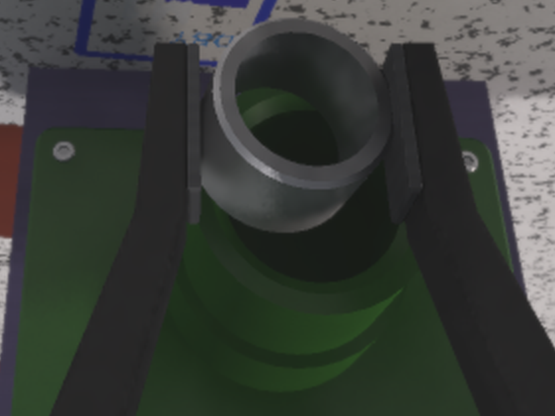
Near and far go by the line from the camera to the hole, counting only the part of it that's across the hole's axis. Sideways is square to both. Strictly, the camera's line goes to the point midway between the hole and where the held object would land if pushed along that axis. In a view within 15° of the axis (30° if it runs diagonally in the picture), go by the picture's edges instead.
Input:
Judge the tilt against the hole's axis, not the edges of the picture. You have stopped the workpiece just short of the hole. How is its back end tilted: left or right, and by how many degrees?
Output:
Right, 6°

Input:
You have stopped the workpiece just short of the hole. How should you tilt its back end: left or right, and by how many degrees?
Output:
Left, 6°

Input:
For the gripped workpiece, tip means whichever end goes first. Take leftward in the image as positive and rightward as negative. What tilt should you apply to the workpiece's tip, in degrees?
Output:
-6°

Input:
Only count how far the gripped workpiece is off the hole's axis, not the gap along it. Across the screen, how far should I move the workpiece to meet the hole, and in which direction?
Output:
7.3 mm to the right

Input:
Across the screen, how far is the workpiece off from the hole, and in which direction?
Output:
7.3 mm to the left

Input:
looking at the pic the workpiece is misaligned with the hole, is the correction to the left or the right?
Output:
to the right

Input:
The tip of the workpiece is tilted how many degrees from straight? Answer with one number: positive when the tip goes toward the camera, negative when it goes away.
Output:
+3°
